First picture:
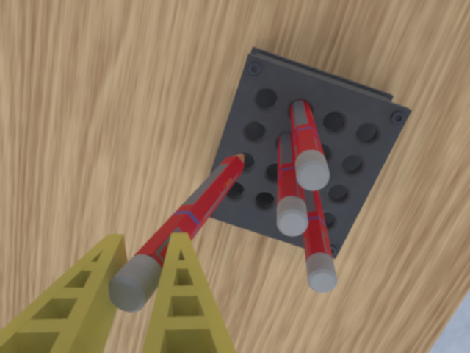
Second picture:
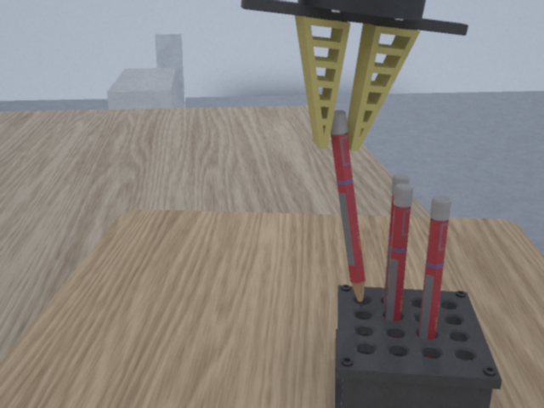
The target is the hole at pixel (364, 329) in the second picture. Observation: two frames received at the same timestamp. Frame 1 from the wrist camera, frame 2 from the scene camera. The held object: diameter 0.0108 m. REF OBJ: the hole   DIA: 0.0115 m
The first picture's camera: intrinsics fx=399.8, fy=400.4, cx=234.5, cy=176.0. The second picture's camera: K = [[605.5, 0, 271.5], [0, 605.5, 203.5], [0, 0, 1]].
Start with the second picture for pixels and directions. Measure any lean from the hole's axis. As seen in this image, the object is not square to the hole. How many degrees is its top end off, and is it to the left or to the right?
10 degrees, to the left
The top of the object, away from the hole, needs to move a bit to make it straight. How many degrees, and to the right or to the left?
10° to the right
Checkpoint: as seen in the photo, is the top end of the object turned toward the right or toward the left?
left
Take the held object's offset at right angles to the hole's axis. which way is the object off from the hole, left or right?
left
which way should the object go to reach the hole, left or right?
right
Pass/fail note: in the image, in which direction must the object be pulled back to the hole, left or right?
Right
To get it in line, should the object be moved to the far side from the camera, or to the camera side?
To the camera side, 9 mm.
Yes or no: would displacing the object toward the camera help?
Yes
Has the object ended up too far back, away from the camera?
Yes
